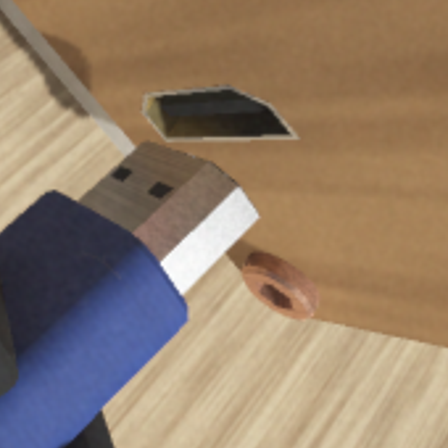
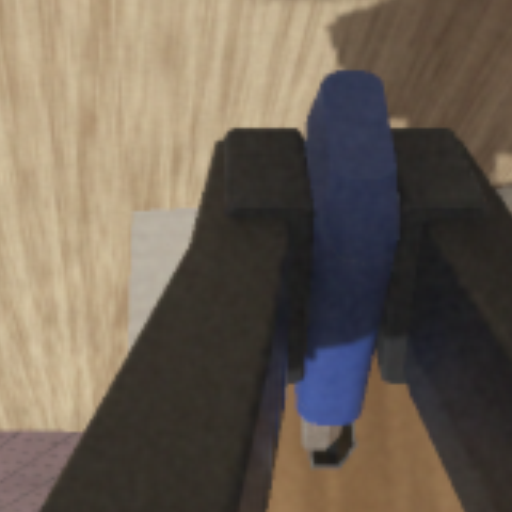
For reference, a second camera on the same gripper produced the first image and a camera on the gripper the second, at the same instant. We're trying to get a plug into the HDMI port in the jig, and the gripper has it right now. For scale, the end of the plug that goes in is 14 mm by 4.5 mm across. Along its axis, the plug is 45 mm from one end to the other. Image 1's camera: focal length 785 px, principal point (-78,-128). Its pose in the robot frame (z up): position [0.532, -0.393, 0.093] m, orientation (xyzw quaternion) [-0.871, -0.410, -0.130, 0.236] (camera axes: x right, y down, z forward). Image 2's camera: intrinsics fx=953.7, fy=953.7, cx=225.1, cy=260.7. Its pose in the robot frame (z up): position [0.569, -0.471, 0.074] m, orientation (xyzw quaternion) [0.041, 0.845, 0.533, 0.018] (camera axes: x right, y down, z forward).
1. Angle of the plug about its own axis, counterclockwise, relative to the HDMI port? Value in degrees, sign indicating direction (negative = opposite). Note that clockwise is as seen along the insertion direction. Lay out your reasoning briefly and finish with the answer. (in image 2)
Across its leading end, its midline runs from (300,399) to (337,399)
Matched to the HDMI port, that would run from (300,399) to (337,399)
So it's rolled about 0°
=> 0
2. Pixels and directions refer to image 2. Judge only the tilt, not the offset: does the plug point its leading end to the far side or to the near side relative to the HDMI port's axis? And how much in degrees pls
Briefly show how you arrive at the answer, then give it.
If it were straight, the plug would be seen about 17° from end-on
It's seen about 32° from end-on
Its back end leans 32 - 17 = 15° to the far side, so its leading end points to the near side
=> Near side, 15°
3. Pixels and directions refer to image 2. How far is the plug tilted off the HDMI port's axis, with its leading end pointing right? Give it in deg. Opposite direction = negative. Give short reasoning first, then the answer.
Leading end at (318,399)
30 mm back along its center line: (341,235)
If it were straight, that would be at (312,304)
The difference has a component of 32.1 px right
At about 10.48 px/mm, that's 32.1 / 10.48 = 3.1 mm
Its back end leans asin(3.1 / 30) = 6° that way, so its leading end points left
=> -6
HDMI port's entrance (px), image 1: (205,114)
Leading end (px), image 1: (191,170)
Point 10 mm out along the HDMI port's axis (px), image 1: (148,205)
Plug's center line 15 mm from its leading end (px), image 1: (58,295)
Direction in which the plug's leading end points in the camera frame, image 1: [0.79, -0.54, 0.29]
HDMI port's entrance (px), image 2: (330,408)
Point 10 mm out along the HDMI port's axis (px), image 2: (329,383)
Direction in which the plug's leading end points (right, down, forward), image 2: [0.00, 0.65, 0.76]
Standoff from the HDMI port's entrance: 5.0 mm
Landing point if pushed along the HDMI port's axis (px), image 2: (319,411)
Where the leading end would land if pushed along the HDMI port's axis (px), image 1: (218,126)
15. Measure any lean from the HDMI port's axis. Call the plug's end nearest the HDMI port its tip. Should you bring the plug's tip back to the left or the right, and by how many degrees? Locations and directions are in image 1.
The left, 13°
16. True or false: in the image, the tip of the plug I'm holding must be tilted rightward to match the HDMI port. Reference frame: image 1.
False
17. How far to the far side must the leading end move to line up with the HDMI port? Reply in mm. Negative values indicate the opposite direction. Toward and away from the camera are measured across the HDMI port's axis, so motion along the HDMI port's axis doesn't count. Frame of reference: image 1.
-0.5
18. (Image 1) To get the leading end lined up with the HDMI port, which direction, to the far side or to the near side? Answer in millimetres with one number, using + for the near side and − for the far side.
0.5
